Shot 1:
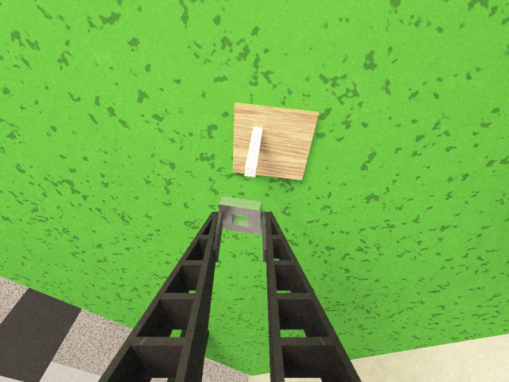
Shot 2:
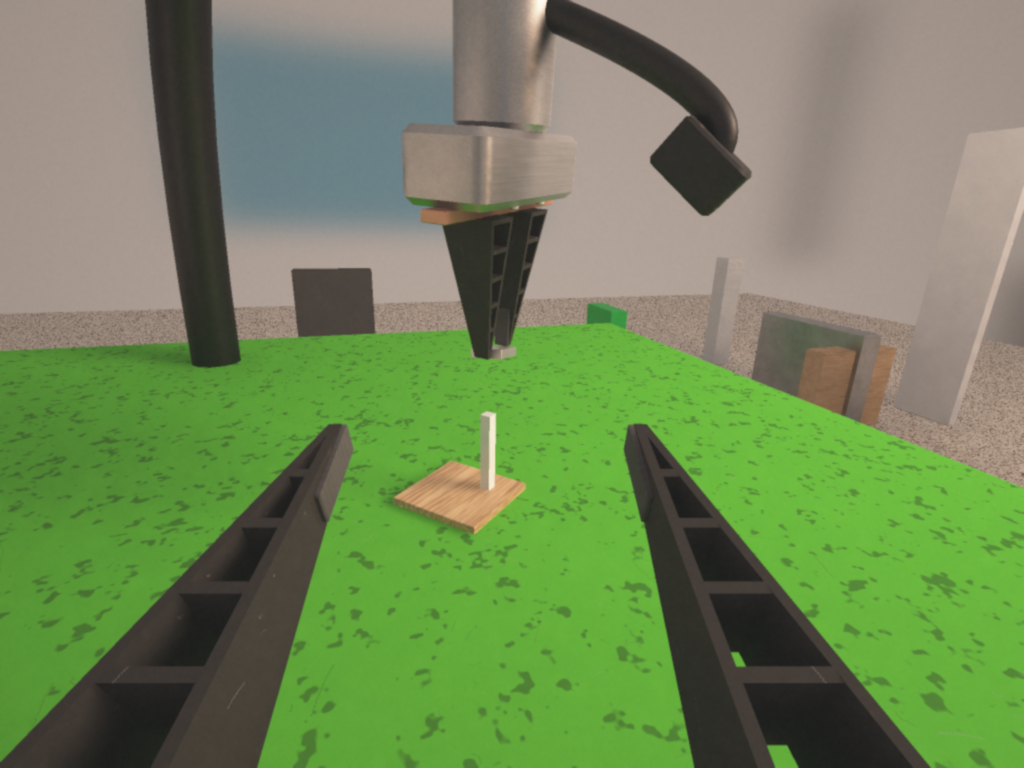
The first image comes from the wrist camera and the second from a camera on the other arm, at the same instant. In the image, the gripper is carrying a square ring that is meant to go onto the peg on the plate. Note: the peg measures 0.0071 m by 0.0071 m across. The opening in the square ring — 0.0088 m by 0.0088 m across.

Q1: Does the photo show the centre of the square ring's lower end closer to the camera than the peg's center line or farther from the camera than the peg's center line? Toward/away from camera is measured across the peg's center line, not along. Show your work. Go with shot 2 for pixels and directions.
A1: Shot 2: leading end at (493, 356), peg at (488, 414)
Shot 1: leading end at (242, 211), peg at (250, 172)
Let g be the gap along the axis, d the offset away from shot 2's camera, and s the offset to the right in shot 2
s ≈ 3.2 mm
In shot 2 it looks 36.0 mm out along the axis: 0.93 g + 0.37 d = 36.0
In shot 1 it looks -0.2 mm across the axis (right is positive): -0.8 d - 0.6 s = -0.2
Solving: g = 39.6 mm, d = -2.2 mm
Answer: closer
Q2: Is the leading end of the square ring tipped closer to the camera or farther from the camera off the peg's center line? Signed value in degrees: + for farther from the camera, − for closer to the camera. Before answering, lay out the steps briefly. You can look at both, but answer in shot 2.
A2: If it were straight, the square ring would be seen about 75° from end-on
It's seen about 83° from end-on
Its tail end leans 83 - 75 = 8° farther from the camera, so its leading end points closer to the camera
Answer: -8
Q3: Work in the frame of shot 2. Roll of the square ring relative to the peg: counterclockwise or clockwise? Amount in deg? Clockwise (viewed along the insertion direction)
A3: counterclockwise, 4°
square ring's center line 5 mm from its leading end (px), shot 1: (240, 219)
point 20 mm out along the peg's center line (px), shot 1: (246, 192)
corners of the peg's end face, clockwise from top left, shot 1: (245, 167), (256, 168), (255, 177), (244, 175)
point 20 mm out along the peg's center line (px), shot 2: (488, 385)
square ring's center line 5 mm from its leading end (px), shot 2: (493, 348)
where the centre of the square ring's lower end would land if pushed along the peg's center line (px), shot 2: (493, 415)
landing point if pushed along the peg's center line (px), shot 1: (250, 167)
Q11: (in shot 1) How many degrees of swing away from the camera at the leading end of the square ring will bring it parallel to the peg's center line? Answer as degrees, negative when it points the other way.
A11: 6
